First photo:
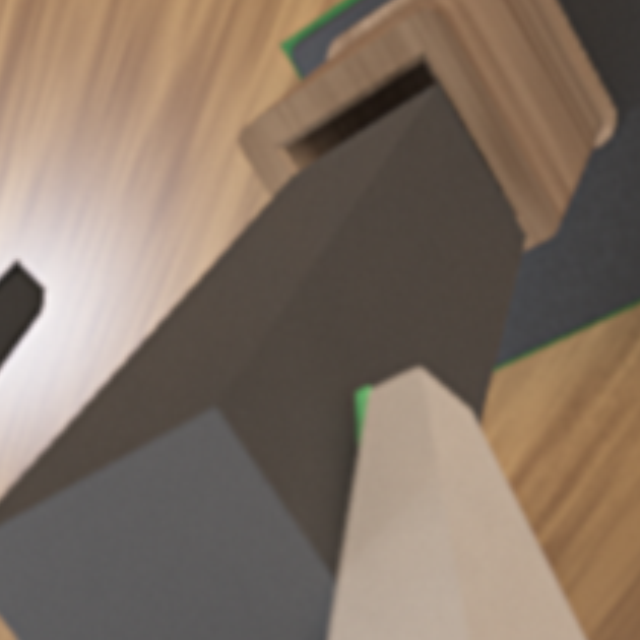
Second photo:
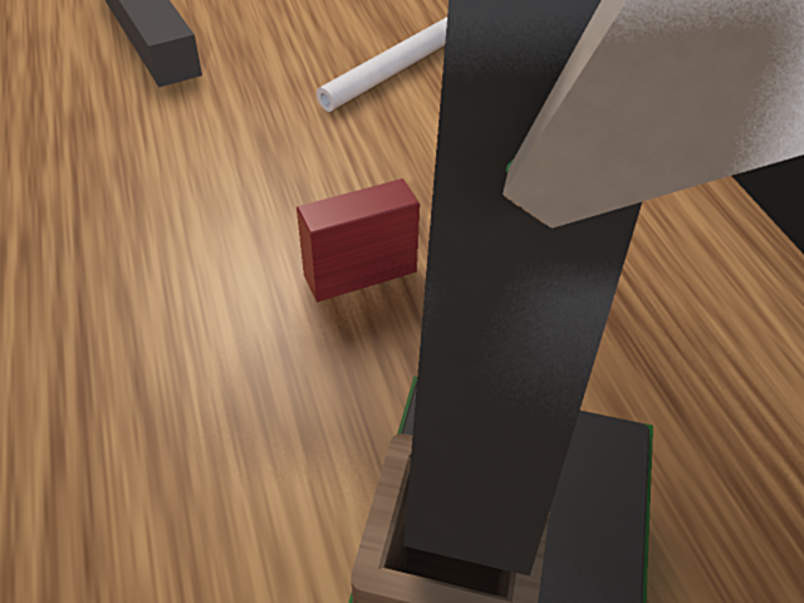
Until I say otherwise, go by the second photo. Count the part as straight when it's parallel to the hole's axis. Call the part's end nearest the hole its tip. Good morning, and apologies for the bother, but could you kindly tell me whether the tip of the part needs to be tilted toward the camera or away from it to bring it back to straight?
Away

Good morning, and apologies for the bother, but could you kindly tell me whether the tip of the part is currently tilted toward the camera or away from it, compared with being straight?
Toward

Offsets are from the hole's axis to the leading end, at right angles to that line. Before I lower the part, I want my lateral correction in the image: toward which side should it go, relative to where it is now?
The left.

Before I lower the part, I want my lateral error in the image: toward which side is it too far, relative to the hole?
The right.

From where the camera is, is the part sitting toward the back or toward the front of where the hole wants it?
back

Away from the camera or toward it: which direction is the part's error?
Away from the camera.

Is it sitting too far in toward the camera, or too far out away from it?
Too far out away from it
